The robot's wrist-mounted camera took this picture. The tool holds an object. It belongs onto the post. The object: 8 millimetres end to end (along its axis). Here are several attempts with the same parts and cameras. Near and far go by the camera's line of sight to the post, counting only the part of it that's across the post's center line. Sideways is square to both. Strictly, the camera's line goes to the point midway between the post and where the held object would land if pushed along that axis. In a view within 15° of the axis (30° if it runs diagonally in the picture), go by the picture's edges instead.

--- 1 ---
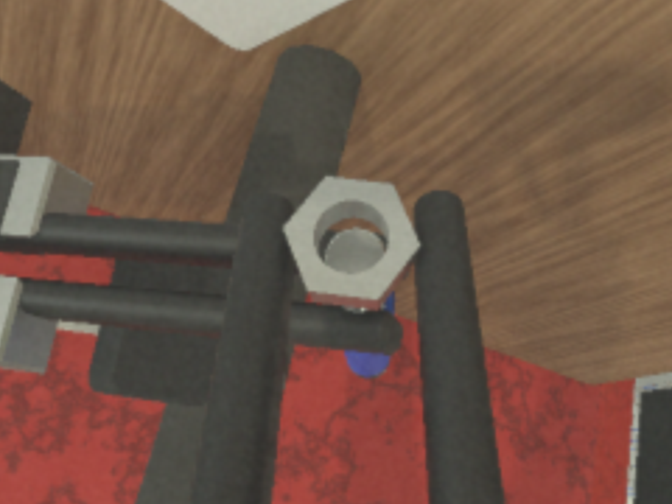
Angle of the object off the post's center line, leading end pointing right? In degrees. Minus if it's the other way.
0.0
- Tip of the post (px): (355, 257)
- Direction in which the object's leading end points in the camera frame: [0.00, 0.32, 0.95]

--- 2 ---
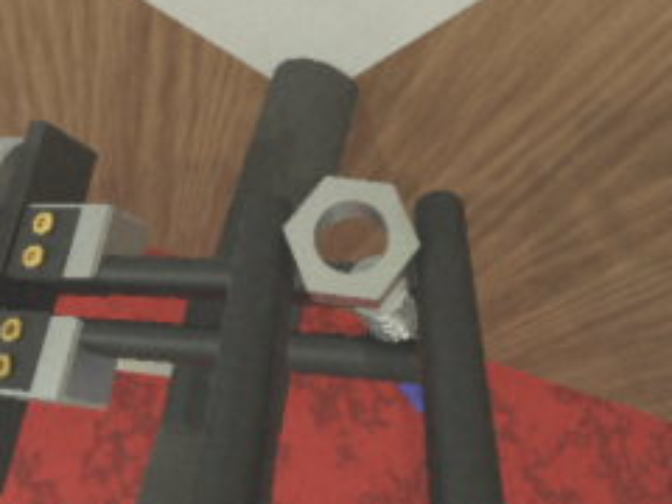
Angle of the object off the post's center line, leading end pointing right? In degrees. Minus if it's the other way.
-4.9
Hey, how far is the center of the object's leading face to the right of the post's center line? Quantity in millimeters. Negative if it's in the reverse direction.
-1
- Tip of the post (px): (376, 284)
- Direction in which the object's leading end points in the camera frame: [0.00, 0.31, 0.95]

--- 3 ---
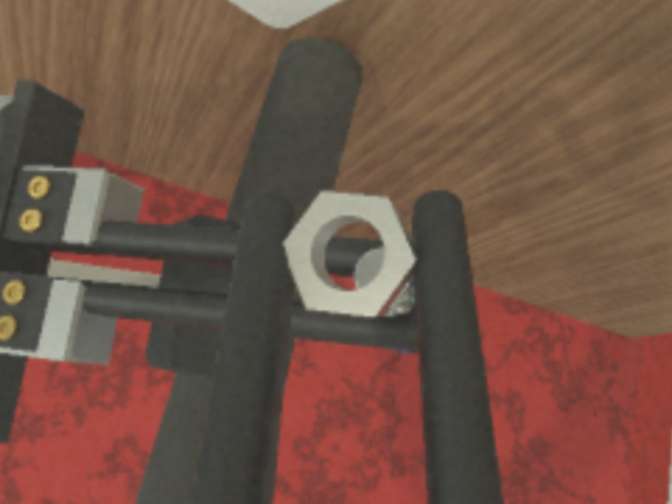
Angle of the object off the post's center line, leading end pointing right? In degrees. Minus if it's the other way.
5.0
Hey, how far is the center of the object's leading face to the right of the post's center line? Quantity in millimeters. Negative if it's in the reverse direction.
-2
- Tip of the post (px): (381, 275)
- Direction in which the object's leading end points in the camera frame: [0.15, 0.15, 0.98]

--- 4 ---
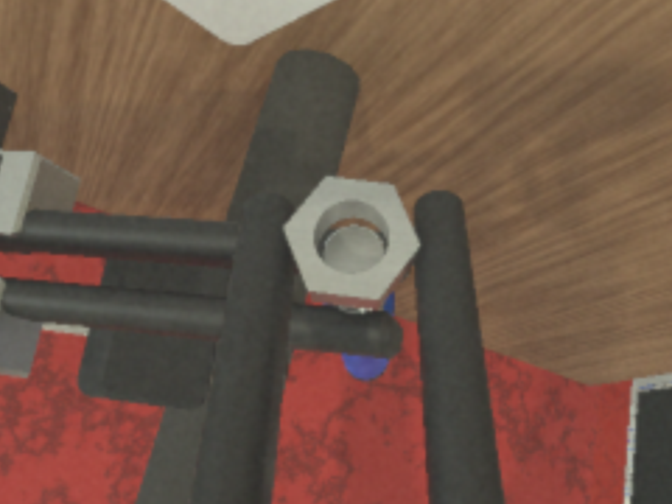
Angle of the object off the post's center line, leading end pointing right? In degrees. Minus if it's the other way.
-0.3
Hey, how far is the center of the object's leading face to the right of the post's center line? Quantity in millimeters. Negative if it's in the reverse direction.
0
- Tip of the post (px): (353, 256)
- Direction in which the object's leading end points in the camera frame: [-0.01, 0.31, 0.95]

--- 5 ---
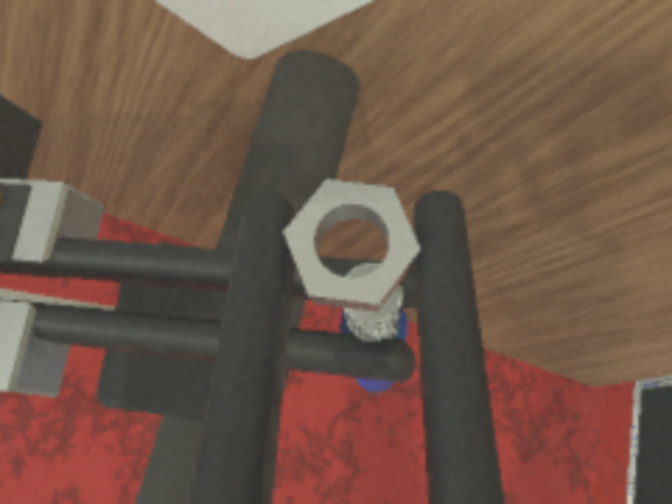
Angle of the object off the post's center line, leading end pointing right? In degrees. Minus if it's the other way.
-0.1
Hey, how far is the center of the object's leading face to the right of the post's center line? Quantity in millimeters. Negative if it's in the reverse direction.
-2
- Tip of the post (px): (371, 292)
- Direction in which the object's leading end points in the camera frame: [0.00, 0.28, 0.96]

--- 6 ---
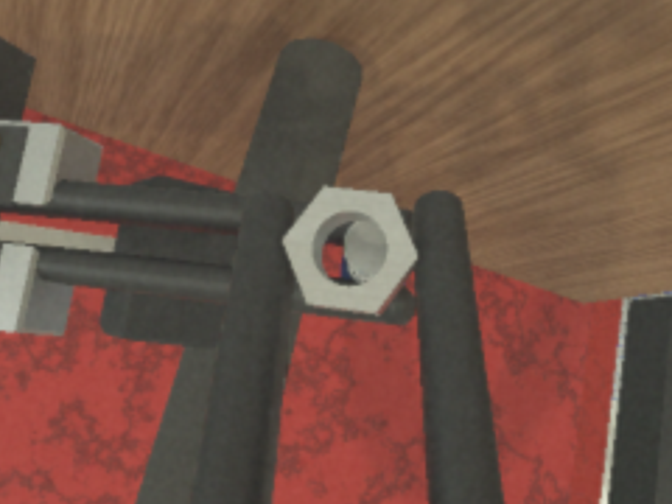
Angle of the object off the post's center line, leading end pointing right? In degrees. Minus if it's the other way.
5.0
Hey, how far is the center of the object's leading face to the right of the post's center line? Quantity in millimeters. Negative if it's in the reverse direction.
-2
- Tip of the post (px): (373, 245)
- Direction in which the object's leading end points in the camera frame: [0.08, 0.20, 0.98]

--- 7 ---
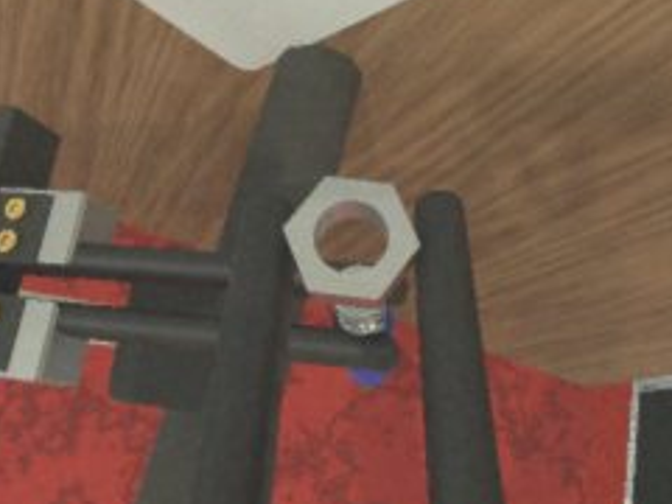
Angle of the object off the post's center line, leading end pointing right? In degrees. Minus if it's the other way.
0.0
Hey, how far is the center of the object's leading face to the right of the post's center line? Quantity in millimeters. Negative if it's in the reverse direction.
0
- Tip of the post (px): (358, 290)
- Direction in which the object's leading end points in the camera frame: [0.00, 0.31, 0.95]

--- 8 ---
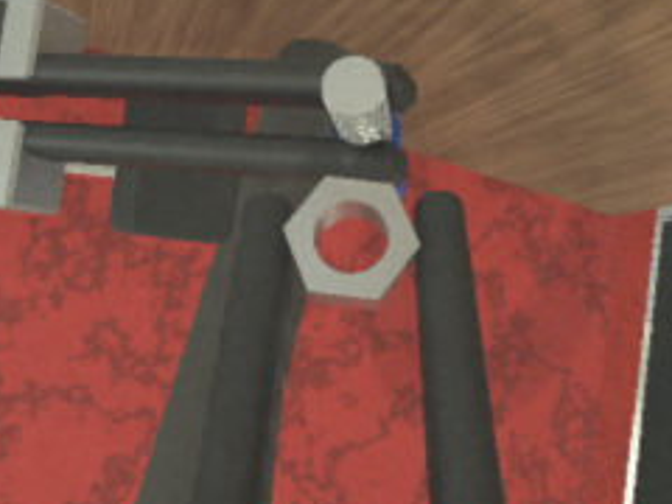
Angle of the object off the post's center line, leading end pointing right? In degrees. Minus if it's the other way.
-2.1
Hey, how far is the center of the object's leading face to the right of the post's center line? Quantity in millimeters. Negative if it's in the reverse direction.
0
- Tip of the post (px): (353, 86)
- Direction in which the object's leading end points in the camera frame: [0.00, 0.31, 0.95]
